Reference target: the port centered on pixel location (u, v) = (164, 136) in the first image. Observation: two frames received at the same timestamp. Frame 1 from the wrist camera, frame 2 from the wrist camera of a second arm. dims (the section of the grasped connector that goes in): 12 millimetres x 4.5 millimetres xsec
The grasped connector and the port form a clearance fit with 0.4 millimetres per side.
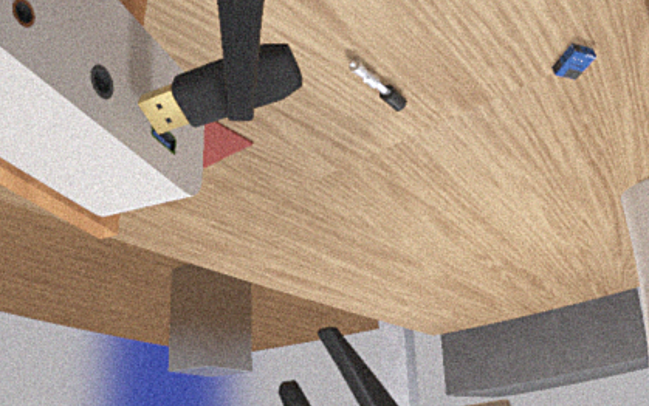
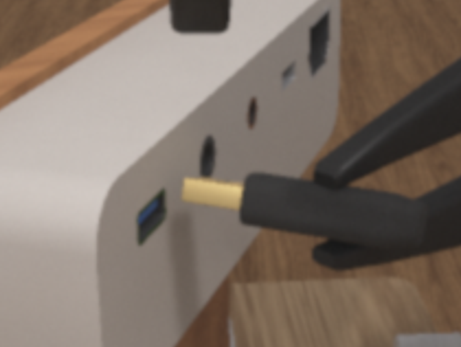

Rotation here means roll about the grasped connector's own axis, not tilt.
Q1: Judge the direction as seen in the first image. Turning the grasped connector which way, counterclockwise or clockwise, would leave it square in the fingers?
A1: Counterclockwise
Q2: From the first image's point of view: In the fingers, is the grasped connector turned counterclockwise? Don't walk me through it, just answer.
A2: No
